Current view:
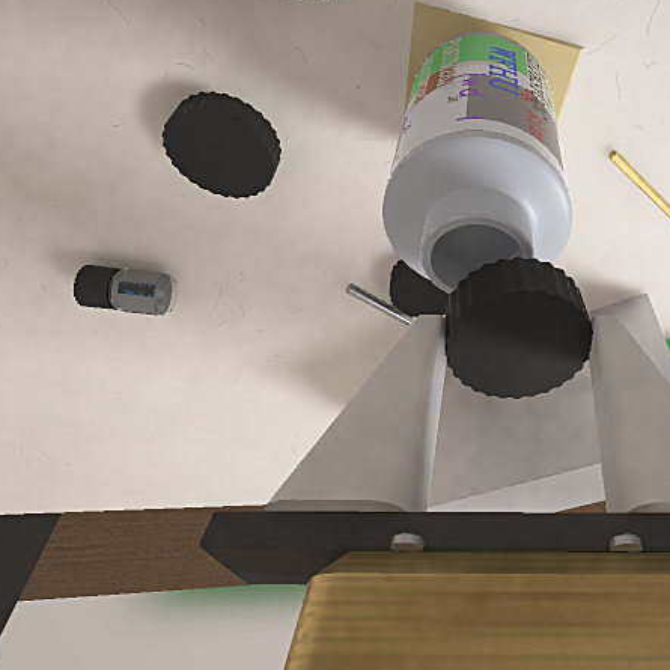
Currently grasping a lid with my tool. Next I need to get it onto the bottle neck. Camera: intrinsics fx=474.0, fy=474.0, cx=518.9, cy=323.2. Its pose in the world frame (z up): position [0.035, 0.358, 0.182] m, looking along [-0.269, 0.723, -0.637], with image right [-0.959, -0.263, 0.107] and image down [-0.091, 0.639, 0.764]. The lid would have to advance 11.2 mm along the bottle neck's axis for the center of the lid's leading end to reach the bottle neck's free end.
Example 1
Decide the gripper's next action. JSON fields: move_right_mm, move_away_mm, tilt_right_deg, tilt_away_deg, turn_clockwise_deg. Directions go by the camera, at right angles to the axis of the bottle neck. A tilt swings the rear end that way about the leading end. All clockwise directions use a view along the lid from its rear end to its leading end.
{"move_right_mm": -9.7, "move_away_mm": -8.3, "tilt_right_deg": -4, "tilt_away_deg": 8, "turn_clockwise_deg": 0}
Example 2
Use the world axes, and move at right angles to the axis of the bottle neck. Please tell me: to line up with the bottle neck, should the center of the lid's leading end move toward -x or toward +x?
+x
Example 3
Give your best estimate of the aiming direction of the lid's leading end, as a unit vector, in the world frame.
[-0.03, 0.15, -0.99]
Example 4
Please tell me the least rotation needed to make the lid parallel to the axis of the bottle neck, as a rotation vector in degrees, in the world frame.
[-9, 2, 1]
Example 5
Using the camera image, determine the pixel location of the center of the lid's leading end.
(514, 315)
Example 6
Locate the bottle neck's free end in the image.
(477, 262)
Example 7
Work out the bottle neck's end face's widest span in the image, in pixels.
109 px
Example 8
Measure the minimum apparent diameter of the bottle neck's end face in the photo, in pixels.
82 px
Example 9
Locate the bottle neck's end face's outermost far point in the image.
(478, 300)
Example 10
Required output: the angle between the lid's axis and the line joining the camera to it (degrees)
41°
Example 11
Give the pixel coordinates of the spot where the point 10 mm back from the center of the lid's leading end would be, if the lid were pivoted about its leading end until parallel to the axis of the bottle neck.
(515, 345)
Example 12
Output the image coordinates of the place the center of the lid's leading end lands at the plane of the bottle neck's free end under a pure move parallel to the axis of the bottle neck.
(513, 285)
